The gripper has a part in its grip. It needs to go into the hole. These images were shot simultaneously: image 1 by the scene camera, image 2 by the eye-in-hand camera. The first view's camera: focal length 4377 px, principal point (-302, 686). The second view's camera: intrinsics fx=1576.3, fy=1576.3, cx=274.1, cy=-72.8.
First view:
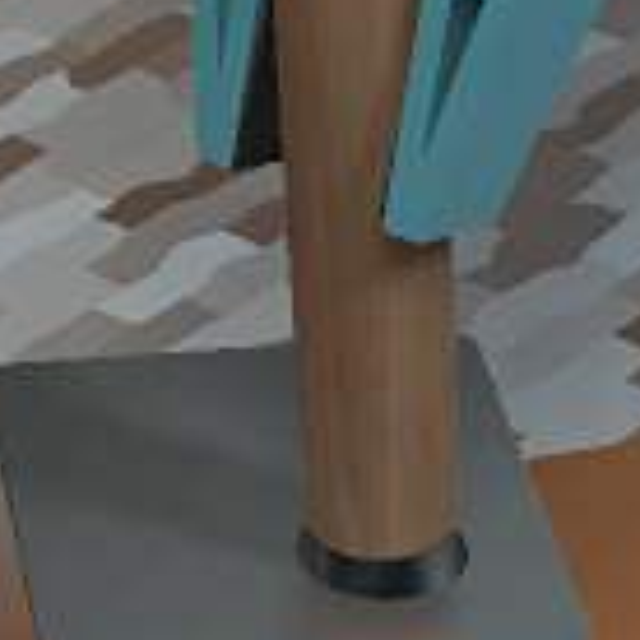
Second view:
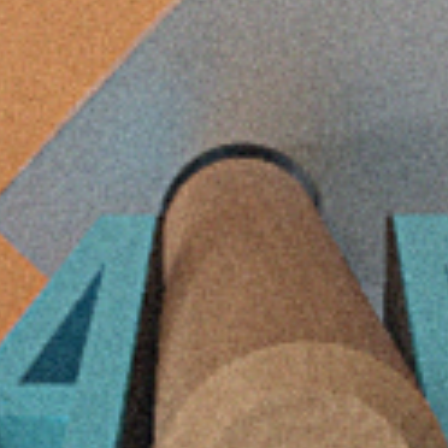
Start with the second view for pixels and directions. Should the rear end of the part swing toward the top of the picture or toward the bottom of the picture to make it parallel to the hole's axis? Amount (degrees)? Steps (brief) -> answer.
Tip at (241, 233)
50 mm back along its center line: (270, 352)
If it were straight, that would be at (226, 396)
The difference has a component of 43.2 px toward the top of the picture
At about 13.82 px/mm, that's 43.2 / 13.82 = 3.1 mm
Its rear end leans asin(3.1 / 50) = 4° that way, so its tip points toward the bottom of the picture
Answer: down, 4 degrees
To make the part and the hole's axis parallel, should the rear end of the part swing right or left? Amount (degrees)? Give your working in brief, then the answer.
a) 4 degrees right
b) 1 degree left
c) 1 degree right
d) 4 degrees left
Tip at (241, 233)
50 mm back along its center line: (270, 352)
If it were straight, that would be at (226, 396)
The difference has a component of 43.8 px right
At about 13.99 px/mm, that's 43.8 / 13.99 = 3.1 mm
Its rear end leans asin(3.1 / 50) = 4° that way, so its tip points left
Answer: d
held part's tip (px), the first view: (384, 527)
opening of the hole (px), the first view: (381, 550)
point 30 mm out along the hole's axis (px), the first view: (396, 299)
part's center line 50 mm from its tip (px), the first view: (363, 98)
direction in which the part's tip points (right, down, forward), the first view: [0.13, 0.80, 0.58]
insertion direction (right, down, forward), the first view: [0.04, 0.81, 0.59]
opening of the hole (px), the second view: (242, 226)
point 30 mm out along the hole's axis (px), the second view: (235, 305)
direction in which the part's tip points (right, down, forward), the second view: [-0.06, 0.02, 1.00]
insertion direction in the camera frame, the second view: [0.00, -0.04, 1.00]
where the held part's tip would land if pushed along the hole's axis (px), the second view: (241, 226)
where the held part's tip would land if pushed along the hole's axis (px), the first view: (382, 550)
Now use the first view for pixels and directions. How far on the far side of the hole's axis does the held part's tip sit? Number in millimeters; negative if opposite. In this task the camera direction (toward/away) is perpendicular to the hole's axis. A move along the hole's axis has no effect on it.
0.0
